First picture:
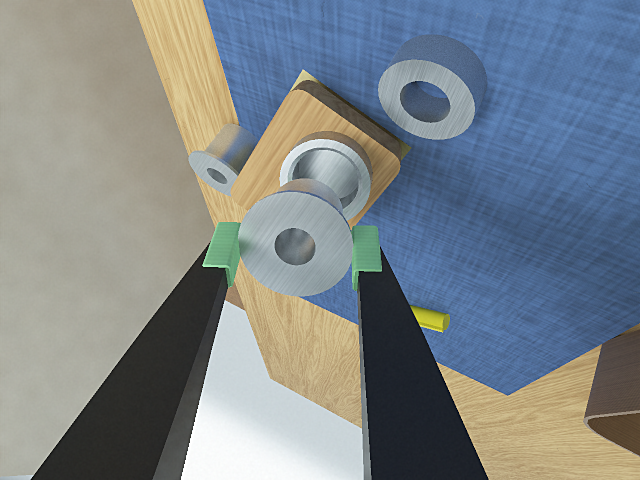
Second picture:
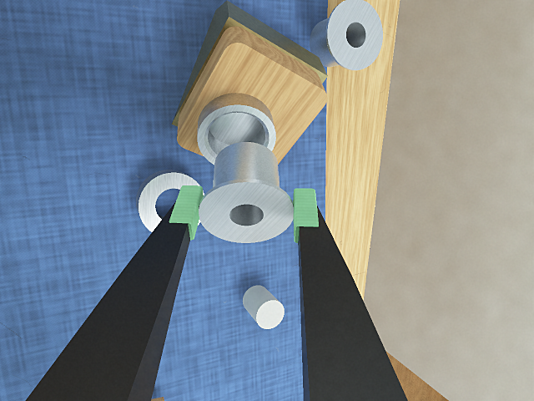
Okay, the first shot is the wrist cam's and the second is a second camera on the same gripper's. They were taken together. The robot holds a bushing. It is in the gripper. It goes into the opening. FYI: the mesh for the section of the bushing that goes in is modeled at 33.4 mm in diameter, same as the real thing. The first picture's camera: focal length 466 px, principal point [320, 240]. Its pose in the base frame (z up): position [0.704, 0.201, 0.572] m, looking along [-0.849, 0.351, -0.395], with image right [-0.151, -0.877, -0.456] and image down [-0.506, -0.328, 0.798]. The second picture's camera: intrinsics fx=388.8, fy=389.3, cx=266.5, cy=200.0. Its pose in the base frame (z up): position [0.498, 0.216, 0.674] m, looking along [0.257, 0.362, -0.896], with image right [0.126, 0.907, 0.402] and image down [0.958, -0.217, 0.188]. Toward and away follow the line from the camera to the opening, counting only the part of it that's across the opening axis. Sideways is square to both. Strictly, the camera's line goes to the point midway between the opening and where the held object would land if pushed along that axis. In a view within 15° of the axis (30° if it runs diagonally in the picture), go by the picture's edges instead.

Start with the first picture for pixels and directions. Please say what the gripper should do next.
Swing the bushing's back end 2 deg to the left and 6 deg away from the viewer, pivoting on its leading end. Move the bushing 2 mm to the right and 4 mm toward the viewer. Then slide it straight in.

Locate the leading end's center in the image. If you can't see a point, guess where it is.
[306, 213]

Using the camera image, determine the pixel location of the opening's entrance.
[324, 183]

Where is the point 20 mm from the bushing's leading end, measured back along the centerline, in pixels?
[299, 232]

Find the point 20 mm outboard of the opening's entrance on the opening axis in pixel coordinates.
[317, 201]

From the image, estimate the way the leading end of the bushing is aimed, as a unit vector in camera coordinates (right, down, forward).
[0.10, -0.44, 0.89]

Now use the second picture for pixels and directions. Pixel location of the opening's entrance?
[237, 139]

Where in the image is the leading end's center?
[246, 166]

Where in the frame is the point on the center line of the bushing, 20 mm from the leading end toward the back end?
[246, 194]

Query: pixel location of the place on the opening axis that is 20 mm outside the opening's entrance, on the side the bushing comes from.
[239, 161]

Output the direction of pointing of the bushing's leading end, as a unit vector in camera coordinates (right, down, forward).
[-0.04, -0.75, 0.66]

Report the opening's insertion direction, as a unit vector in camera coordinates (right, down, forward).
[-0.11, -0.69, 0.71]

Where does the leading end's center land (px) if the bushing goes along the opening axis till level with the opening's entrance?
[242, 135]

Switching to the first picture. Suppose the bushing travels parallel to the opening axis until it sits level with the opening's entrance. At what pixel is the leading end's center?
[317, 188]

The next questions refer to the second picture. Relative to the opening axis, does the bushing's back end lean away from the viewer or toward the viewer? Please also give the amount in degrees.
4 deg away
